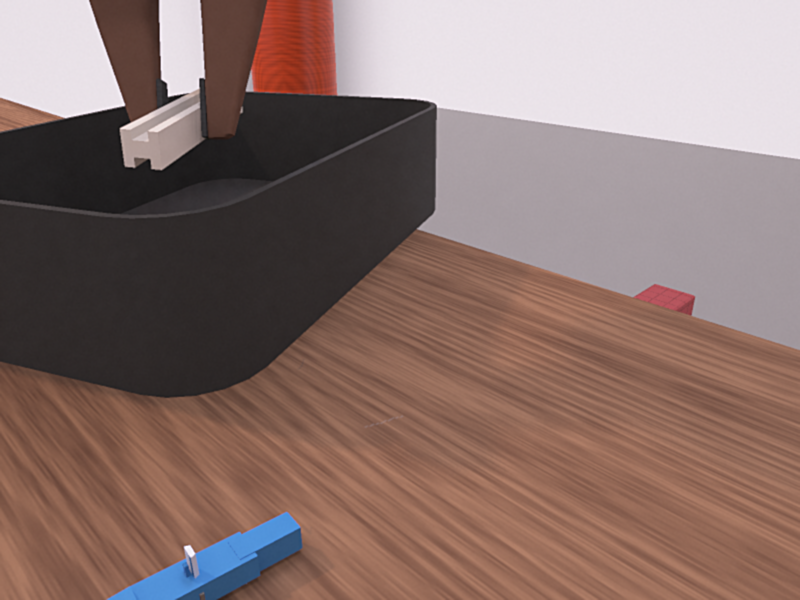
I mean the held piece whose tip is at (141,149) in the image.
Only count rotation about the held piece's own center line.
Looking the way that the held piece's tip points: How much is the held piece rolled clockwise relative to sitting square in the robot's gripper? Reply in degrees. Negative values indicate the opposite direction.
-5

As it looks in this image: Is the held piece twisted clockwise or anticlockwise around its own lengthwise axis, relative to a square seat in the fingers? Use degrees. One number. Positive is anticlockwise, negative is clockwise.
-5
